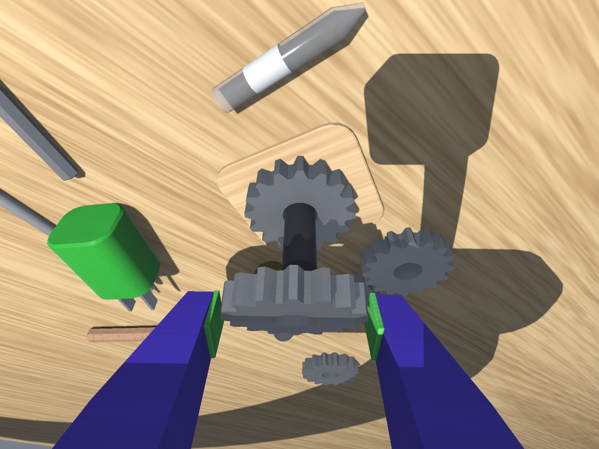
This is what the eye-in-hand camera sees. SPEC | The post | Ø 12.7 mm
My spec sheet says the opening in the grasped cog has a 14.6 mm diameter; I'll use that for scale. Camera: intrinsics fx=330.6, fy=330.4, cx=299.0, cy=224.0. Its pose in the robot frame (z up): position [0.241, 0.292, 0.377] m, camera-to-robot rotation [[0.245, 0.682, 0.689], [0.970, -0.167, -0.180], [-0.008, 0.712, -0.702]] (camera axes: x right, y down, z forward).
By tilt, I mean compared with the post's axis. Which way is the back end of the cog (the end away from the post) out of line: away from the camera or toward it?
Away from the camera
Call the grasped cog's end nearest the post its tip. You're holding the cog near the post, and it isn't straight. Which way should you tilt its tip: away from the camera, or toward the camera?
away
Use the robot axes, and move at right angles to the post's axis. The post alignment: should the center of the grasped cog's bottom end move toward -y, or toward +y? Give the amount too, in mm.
0.7 mm +y
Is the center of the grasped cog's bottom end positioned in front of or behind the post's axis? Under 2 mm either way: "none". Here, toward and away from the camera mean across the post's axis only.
In front
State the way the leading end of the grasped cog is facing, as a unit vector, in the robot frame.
[-0.25, 0.07, -0.96]
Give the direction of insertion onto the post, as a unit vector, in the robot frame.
[0.00, 0.00, -1.00]
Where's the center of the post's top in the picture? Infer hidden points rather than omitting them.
(299, 271)
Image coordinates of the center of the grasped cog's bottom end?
(294, 291)
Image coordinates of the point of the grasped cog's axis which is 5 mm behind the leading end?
(294, 306)
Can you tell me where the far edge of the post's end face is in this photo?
(299, 281)
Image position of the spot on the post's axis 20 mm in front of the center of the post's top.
(299, 322)
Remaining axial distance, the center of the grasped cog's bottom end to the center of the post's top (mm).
10.4 mm
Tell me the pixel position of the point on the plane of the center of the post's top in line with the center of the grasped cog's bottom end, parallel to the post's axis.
(295, 266)
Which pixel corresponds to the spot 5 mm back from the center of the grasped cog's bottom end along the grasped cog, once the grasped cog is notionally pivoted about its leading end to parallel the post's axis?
(294, 305)
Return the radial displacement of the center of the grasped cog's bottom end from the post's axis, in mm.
3.0
